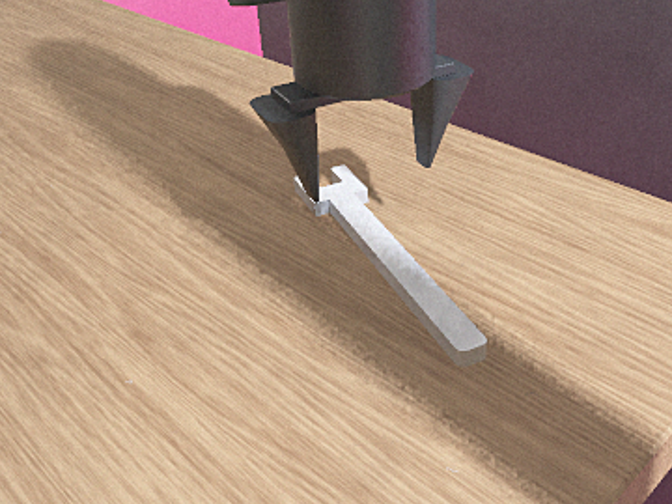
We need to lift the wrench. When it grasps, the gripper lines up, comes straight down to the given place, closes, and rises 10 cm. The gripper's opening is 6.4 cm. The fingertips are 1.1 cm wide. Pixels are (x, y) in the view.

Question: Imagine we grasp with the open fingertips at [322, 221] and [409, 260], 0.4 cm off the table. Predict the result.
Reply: A finger hits the wrench on the way in.
